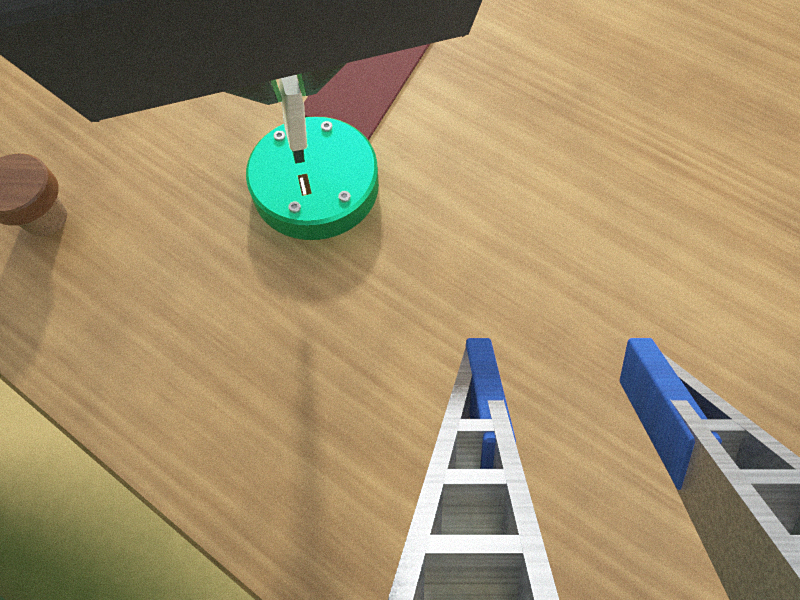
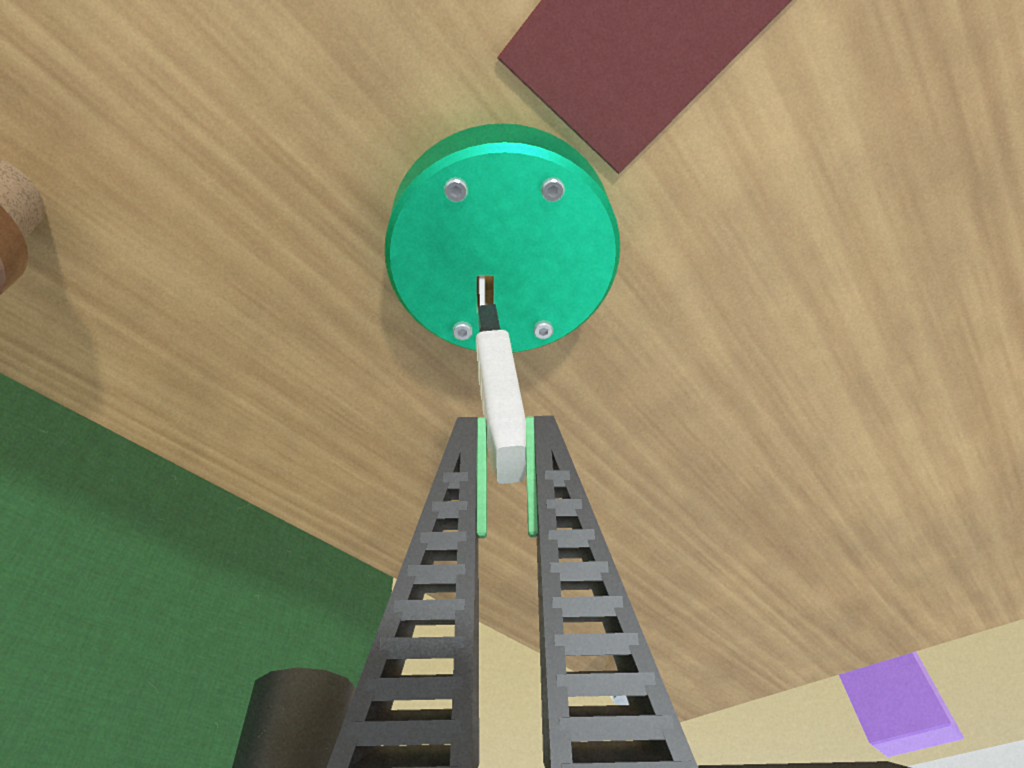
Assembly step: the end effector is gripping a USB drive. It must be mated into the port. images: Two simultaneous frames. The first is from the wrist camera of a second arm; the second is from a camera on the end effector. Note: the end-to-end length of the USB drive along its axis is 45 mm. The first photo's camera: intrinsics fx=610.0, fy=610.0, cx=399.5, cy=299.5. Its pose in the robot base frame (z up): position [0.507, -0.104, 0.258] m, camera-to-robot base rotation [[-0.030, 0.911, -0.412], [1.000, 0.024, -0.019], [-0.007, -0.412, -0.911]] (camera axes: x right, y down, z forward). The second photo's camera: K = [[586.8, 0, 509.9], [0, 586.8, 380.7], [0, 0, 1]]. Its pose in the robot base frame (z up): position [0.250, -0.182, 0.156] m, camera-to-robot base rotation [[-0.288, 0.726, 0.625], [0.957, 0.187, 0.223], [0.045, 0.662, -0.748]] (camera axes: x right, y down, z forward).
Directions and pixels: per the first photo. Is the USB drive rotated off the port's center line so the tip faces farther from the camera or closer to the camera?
Farther
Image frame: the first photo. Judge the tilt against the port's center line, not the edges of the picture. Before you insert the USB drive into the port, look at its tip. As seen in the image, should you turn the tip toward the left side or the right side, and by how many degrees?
The right side, 5 degrees
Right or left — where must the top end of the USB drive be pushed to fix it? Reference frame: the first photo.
It must be pushed to the left.
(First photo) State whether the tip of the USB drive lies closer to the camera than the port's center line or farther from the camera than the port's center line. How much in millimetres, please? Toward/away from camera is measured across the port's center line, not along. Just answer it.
Farther, 4.0 mm
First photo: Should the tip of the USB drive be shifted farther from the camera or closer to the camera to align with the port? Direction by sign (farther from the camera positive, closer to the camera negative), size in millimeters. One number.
-4.0
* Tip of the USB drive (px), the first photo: [297, 152]
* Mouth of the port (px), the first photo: [304, 184]
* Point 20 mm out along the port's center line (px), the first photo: [297, 158]
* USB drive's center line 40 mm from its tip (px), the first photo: [291, 91]
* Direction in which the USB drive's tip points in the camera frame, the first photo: [-0.09, 0.38, 0.92]
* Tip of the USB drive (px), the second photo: [487, 323]
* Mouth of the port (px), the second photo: [485, 294]
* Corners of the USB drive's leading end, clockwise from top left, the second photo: [477, 304], [495, 303], [496, 340], [479, 341]
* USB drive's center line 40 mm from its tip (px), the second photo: [507, 446]
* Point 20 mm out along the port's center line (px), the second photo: [486, 337]
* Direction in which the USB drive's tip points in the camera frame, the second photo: [-0.13, -0.70, 0.70]
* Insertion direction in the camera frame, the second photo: [-0.05, -0.66, 0.75]
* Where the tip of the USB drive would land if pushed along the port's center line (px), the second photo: [486, 282]
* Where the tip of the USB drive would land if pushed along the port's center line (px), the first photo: [303, 177]
